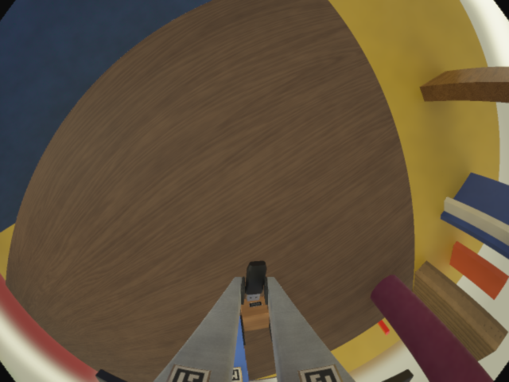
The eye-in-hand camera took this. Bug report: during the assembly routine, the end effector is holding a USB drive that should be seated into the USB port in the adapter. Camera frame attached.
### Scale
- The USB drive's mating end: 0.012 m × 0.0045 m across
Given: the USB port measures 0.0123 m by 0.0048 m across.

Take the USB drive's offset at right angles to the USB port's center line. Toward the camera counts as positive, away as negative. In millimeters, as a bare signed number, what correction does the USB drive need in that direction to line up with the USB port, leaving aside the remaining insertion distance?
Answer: -3
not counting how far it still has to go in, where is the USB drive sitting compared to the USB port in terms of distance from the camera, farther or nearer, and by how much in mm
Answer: nearer, 3 mm
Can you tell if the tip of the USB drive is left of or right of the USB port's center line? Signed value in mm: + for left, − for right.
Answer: 3
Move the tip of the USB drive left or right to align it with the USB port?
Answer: Right
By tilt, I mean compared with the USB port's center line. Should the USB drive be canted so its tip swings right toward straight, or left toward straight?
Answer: Right
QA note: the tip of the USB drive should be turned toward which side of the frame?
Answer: Right
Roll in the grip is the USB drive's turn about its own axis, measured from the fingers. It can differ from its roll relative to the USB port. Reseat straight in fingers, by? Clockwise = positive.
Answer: +11°
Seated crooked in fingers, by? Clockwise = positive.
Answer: -11°
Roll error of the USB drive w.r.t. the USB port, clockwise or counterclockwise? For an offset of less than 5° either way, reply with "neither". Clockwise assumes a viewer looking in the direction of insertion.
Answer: neither
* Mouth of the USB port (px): (255, 304)
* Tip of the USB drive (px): (252, 299)
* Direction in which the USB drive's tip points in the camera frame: [-0.09, 0.93, 0.36]
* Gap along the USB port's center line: 14 mm
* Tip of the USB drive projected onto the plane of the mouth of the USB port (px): (253, 306)
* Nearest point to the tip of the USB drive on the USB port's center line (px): (255, 296)
